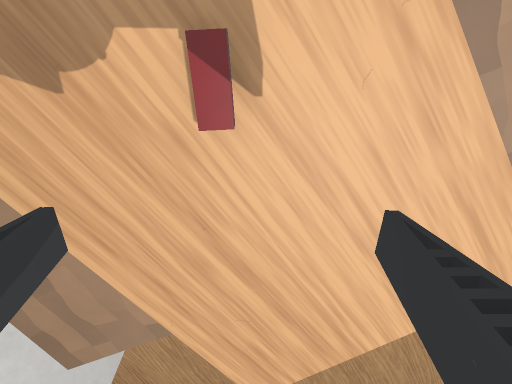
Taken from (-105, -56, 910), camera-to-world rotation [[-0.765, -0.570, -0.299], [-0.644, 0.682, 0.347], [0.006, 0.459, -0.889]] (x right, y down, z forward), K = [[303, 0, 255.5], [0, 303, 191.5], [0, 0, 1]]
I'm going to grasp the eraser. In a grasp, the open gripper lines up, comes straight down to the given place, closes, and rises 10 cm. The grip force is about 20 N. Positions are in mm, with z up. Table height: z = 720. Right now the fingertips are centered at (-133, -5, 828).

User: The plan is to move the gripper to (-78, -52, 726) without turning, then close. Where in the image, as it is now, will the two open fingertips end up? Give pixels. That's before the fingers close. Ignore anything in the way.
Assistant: (109, 2) and (310, 5)

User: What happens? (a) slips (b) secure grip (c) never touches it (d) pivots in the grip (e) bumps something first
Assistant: c

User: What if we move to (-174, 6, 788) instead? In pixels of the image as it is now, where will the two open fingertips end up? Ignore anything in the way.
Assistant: (175, 241) and (384, 243)

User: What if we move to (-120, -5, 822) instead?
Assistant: (30, 197) and (346, 200)

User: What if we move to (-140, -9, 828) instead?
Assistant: (85, 233) and (401, 236)

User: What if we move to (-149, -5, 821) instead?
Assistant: (112, 242) and (400, 244)

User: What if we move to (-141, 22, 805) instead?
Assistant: (82, 249) and (321, 251)
